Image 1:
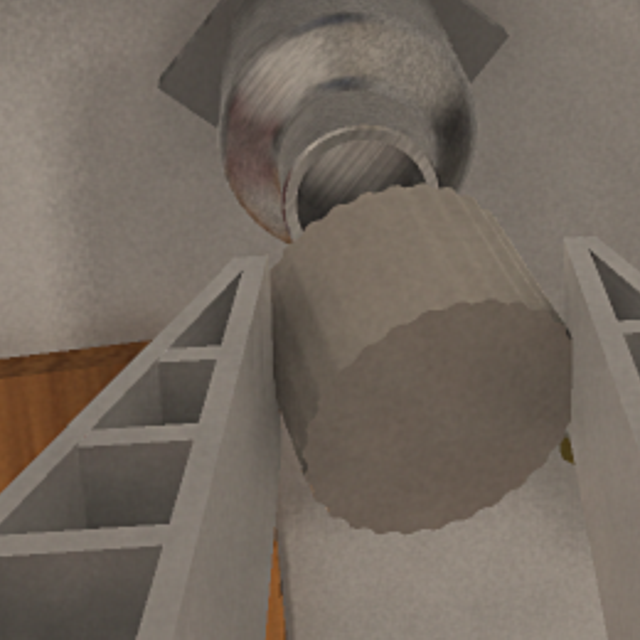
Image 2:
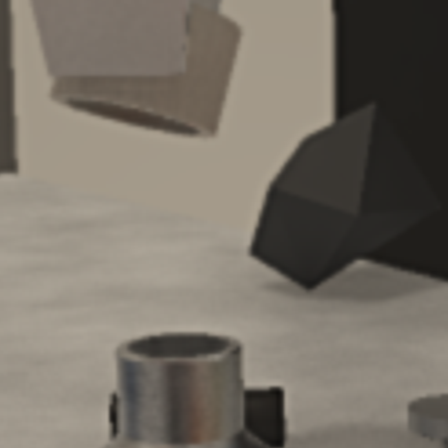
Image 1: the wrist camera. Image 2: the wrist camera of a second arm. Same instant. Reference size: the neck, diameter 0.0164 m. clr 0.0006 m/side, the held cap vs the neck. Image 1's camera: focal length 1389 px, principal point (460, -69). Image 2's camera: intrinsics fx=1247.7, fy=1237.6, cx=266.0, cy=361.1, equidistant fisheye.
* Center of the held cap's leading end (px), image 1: (386, 296)
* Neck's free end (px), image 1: (362, 202)
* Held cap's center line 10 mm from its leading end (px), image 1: (429, 383)
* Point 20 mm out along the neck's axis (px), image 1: (380, 295)
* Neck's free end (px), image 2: (178, 345)
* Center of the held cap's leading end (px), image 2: (132, 116)
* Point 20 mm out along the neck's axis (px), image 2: (173, 191)
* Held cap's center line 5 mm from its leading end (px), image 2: (142, 78)
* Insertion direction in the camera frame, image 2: [0.02, 0.97, 0.25]
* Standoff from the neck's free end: 29.6 mm
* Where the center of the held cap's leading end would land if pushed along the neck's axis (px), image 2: (140, 345)
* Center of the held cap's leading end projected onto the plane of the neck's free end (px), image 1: (358, 156)
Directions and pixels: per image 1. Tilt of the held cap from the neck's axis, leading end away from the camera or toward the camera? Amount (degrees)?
15.0° toward
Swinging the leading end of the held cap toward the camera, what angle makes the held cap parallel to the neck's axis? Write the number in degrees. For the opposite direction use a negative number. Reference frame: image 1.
-15.0
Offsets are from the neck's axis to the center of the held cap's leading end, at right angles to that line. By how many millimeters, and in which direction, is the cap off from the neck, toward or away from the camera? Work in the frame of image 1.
4.9 mm toward the camera
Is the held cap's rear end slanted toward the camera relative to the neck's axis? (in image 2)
No
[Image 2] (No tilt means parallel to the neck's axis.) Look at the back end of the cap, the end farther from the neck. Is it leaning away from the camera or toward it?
Away
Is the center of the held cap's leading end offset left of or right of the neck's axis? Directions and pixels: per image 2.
Left
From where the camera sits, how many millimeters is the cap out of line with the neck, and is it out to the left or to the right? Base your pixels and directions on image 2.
4.9 mm, to the left
